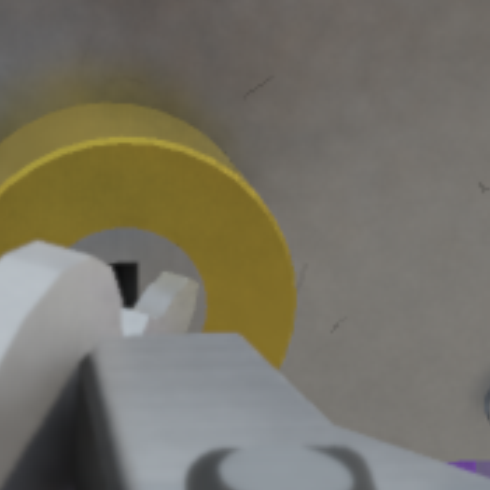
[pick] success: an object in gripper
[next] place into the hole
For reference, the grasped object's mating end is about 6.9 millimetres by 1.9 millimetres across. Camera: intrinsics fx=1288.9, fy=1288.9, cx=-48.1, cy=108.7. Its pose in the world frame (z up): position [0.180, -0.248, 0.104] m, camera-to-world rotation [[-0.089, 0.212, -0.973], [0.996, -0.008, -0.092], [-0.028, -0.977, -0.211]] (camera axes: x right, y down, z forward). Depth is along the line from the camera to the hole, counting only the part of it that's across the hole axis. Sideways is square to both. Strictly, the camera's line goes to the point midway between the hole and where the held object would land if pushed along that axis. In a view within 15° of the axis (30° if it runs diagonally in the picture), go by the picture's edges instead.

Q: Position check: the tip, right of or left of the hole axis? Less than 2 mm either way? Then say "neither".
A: Right
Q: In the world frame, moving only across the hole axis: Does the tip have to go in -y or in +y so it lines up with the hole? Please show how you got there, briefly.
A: Move right ≈ -4.5 mm, along [-0.08, 0.93, 0.36]
Move away from the camera ≈ 2.7 mm, along [-0.03, 0.36, -0.93]
y: -4.5 × 0.93 + 2.7 × 0.36 = -3.2 mm
Answer: -y
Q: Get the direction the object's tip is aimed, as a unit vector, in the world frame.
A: [-0.93, 0.36, 0.01]
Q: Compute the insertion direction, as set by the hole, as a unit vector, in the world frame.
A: [-1.00, -0.08, 0.00]
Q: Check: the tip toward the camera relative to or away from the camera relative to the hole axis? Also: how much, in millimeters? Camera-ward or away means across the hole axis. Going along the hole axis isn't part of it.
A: Toward, 2.7 mm
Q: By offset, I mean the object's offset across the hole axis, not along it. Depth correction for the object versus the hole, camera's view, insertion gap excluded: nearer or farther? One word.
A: farther
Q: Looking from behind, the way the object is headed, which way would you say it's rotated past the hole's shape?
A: Clockwise.
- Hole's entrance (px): [122, 308]
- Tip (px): [183, 293]
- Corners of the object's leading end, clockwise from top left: [172, 276], [198, 283], [194, 310], [168, 303]
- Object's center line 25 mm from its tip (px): [51, 451]
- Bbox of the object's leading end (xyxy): [168, 276, 198, 310]
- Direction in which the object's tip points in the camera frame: [0.44, -0.21, 0.88]
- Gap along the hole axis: 8.2 mm
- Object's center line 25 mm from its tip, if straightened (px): [266, 465]
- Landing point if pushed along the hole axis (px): [165, 255]
